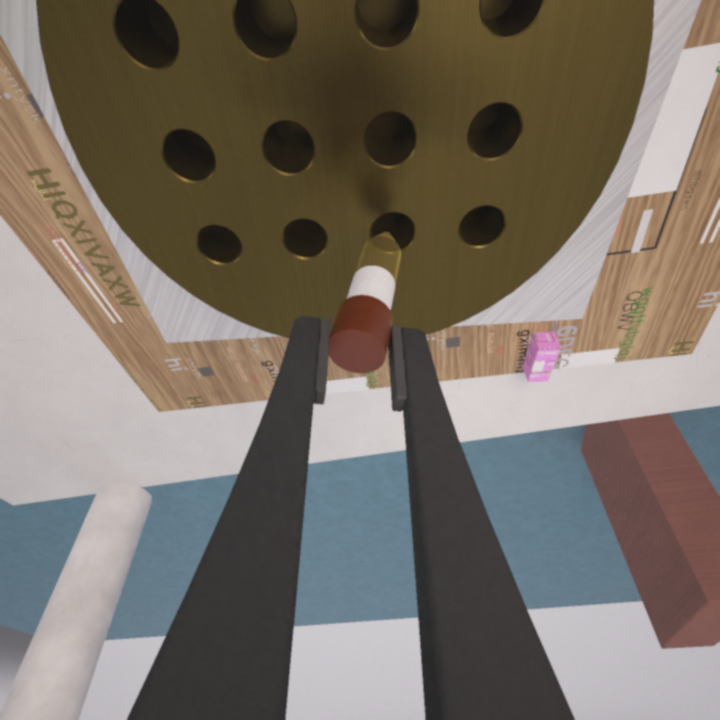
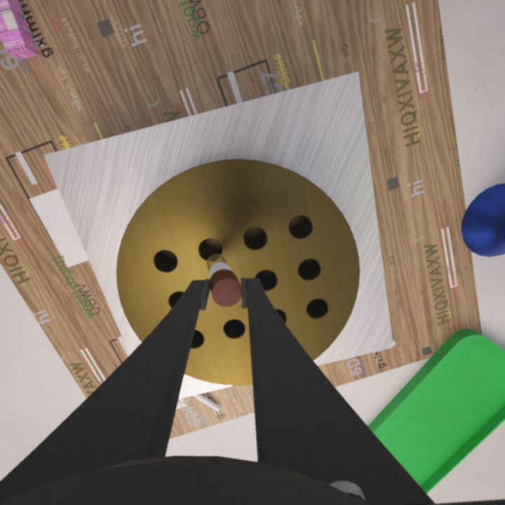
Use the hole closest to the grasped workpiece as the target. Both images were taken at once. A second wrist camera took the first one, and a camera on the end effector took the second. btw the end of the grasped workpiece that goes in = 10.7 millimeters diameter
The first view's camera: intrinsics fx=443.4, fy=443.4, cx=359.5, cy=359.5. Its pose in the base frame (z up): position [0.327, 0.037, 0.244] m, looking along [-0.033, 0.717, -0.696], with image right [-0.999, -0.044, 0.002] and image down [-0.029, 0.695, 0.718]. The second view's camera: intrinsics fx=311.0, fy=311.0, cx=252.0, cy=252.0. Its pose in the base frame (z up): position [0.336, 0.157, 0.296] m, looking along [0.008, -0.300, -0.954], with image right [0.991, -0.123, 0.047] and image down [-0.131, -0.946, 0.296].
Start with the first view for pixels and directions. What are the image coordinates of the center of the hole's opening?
x=392, y=233

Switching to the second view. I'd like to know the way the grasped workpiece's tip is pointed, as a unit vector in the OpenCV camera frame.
[-0.22, -0.27, 0.94]

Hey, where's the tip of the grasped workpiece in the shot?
x=214, y=258

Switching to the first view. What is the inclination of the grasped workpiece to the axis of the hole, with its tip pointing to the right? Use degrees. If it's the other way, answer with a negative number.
+10

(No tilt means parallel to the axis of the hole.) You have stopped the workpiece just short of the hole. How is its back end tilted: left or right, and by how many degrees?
Left, 10°

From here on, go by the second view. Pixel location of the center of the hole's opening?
x=210, y=250

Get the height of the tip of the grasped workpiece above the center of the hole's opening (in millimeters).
6.9 mm

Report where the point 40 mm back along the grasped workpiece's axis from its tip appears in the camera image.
x=224, y=284

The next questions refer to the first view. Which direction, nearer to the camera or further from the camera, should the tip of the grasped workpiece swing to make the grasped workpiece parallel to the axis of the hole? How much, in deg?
Nearer, 2 deg

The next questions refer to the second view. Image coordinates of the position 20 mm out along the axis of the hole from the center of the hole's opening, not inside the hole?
x=207, y=261

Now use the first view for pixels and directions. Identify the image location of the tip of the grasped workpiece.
x=386, y=236

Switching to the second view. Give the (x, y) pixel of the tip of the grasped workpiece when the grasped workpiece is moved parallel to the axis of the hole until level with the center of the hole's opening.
x=215, y=254

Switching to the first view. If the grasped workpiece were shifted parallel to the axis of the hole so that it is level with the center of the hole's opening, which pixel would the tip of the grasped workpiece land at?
x=385, y=223

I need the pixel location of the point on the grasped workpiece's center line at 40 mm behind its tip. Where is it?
x=363, y=325

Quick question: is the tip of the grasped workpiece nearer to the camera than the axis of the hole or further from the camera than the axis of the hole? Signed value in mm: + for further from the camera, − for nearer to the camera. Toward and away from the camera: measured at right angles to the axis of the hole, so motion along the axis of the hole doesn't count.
-3.5

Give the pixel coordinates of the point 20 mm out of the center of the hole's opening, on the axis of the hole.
x=396, y=271

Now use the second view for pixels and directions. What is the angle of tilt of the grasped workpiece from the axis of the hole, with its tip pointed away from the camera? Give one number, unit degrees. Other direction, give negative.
+4

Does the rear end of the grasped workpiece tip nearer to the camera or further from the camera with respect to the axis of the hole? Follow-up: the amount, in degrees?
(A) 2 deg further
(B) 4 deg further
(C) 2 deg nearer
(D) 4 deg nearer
D
